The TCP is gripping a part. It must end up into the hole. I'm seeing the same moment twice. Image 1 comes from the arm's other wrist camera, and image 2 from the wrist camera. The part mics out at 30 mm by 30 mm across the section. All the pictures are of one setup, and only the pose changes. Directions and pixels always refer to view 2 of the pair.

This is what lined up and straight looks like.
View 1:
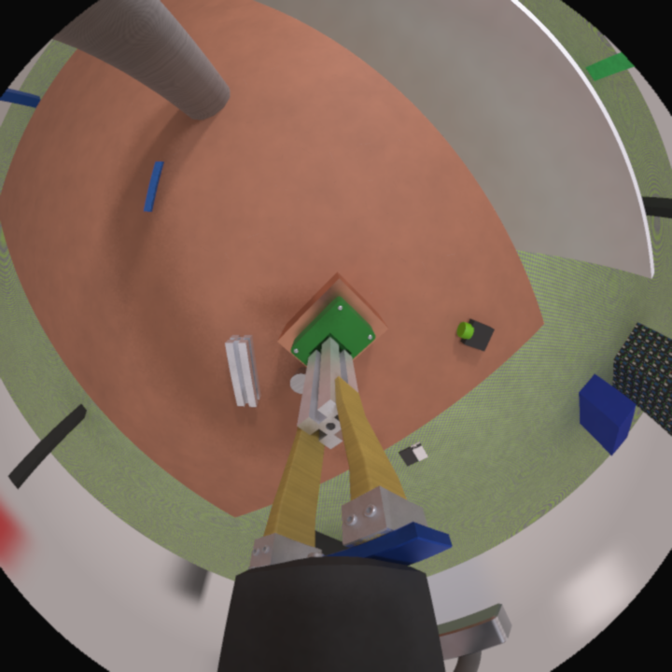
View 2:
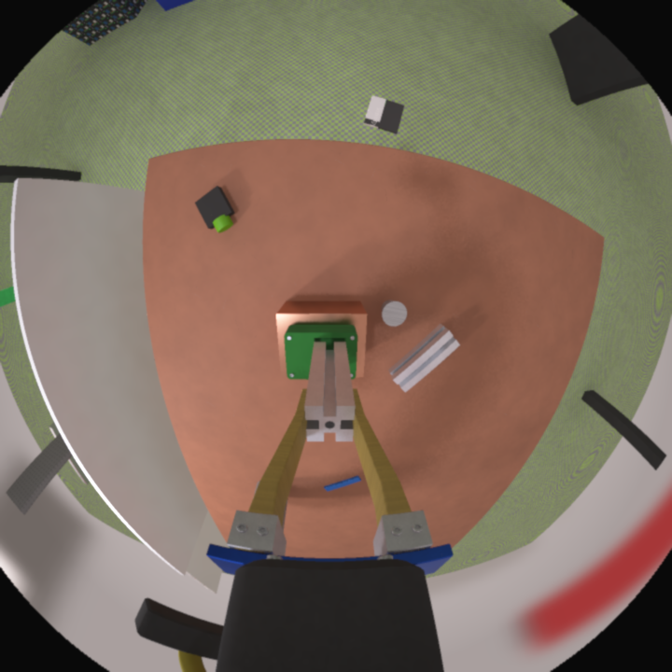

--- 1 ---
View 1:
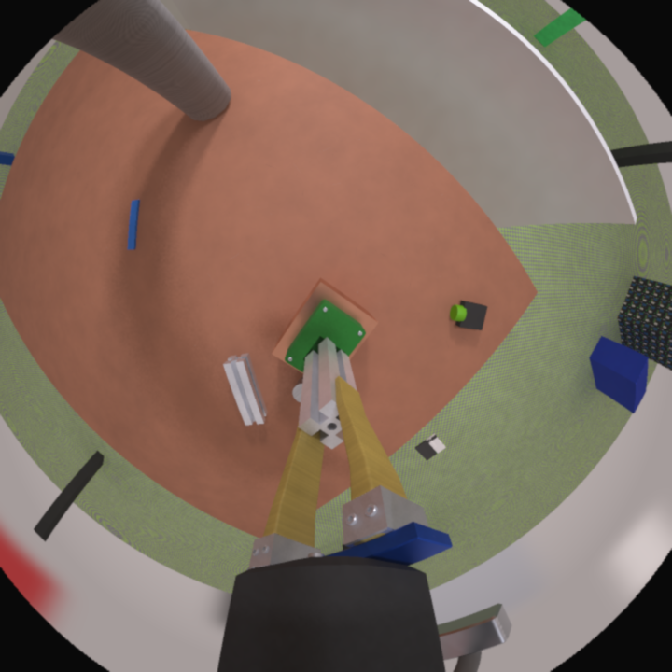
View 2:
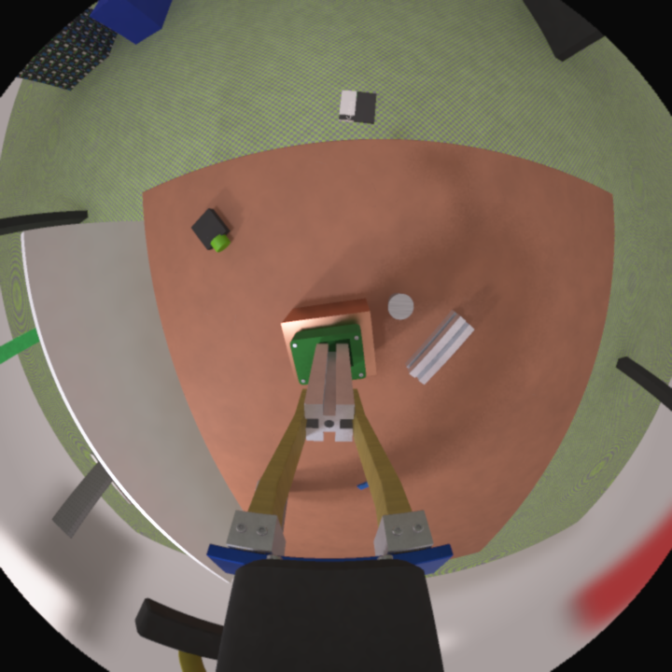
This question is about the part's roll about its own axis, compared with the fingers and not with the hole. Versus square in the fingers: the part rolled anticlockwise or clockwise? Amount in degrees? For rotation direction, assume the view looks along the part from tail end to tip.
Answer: 0 deg
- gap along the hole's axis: 8.8 mm

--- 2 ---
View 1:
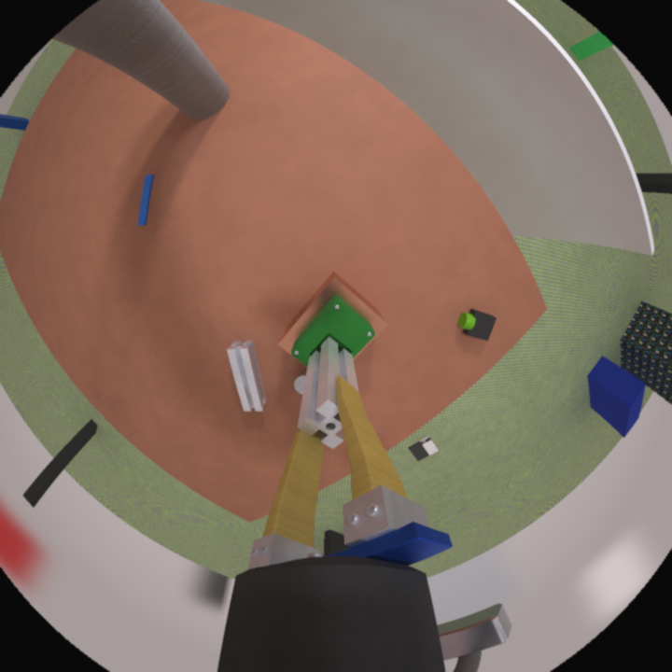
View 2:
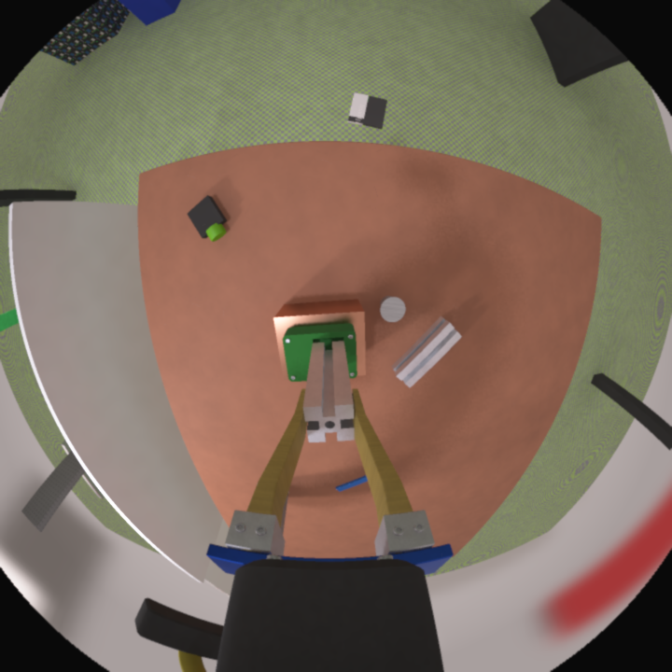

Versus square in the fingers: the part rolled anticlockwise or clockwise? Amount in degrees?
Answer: anticlockwise, 4 deg

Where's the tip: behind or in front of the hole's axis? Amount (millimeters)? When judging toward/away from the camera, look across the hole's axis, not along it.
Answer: behind, 0.2 mm
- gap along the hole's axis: 8.3 mm

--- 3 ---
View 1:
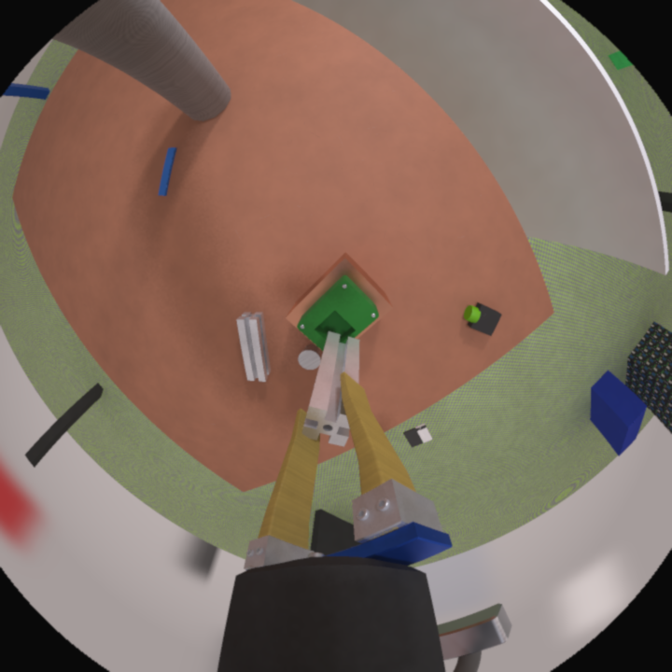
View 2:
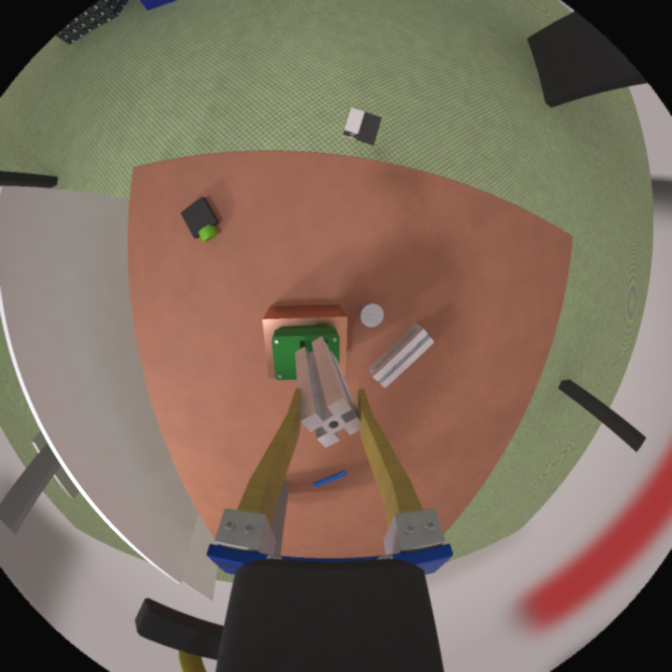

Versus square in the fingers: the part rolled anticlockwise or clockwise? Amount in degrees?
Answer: anticlockwise, 30 deg

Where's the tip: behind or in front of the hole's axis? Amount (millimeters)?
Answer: in front, 9.8 mm

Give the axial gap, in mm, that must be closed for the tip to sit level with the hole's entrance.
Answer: Can't tell exactly from this far: probably 13 to 42 mm. A closer look would settle it.
